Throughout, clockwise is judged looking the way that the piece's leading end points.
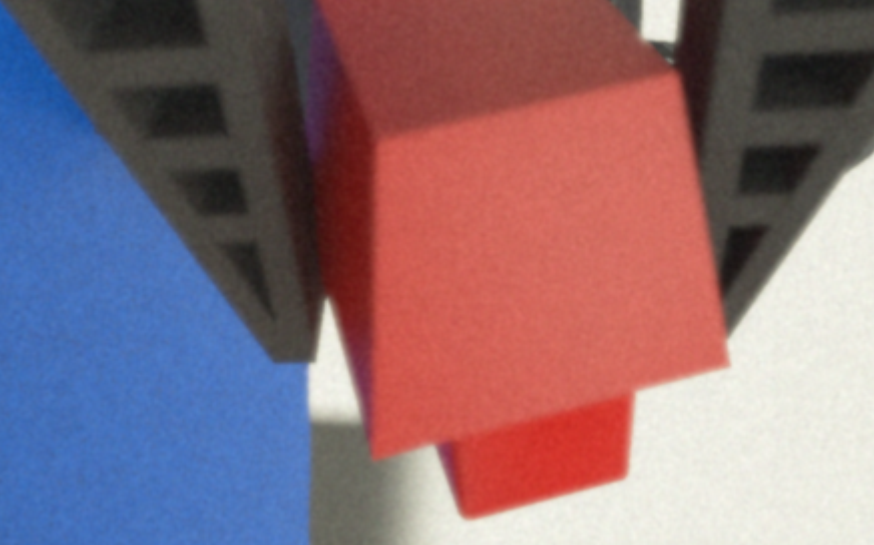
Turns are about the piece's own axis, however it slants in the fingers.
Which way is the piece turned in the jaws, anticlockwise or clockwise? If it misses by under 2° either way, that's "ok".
Anticlockwise
